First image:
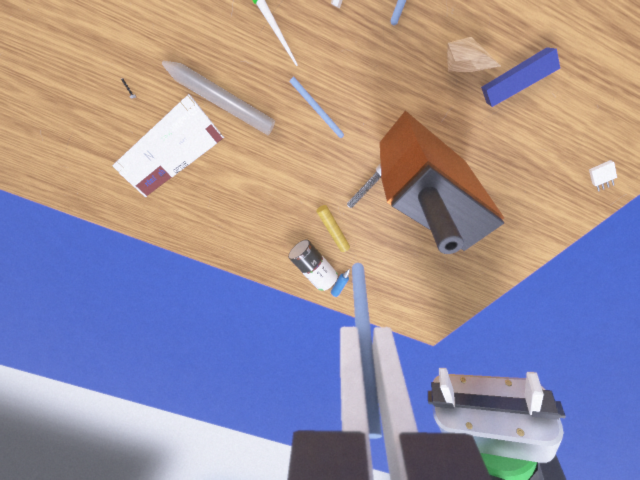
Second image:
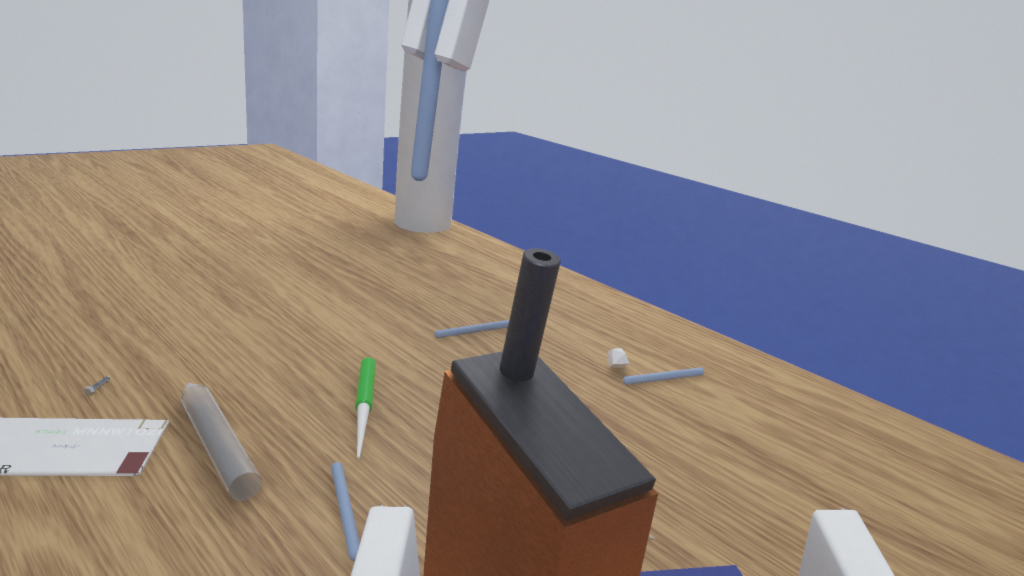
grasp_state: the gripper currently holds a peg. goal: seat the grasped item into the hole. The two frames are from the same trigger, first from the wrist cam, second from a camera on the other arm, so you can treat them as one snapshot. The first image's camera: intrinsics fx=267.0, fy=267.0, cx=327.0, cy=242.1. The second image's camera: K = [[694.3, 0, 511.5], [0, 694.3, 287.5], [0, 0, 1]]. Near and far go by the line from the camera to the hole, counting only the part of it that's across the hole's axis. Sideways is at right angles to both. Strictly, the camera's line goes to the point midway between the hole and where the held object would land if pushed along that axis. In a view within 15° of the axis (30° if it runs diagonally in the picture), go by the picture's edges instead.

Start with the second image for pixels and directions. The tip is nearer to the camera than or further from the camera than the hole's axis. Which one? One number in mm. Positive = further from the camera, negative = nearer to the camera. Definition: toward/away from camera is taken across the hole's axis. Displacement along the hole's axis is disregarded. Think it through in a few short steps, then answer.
The second image: tip at (418, 180), hole at (542, 256)
The first image: tip at (357, 264), hole at (451, 245)
Let g be the gap along the axis, d the offset away from the second image's camera, and s the offset to the right in the second image
s ≈ -41.3 mm
In the second image it looks 14.8 mm out along the axis: 0.91 g + 0.42 d + 0.05 s = 14.8
In the first image it looks -6.9 mm out along the axis: 0.75 g - 0.65 d + 0.1 s = -6.9
Solving: g = 10.8 mm, d = 16.7 mm
Final answer: 16.7
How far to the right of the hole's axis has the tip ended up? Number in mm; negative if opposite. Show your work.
Tip at (418, 180), hole at (542, 256)
Gap along the axis ≈ 10.7 mm
Pushed straight in, it lands at (414, 212)
Its miss has a component of 133.2 px to the left
Scale that way ≈ 3.22 px/mm
Offset = 133.2 / 3.22 = 41.4 mm
Final answer: -41.4
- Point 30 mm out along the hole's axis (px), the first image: (475, 299)
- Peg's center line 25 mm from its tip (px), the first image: (361, 313)
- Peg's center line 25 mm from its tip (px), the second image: (428, 101)
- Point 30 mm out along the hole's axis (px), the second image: (563, 162)
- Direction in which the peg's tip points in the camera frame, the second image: [-0.18, 0.87, 0.47]
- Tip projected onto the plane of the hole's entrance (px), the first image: (356, 247)
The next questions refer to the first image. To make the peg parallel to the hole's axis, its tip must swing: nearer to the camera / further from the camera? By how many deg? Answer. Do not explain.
0°
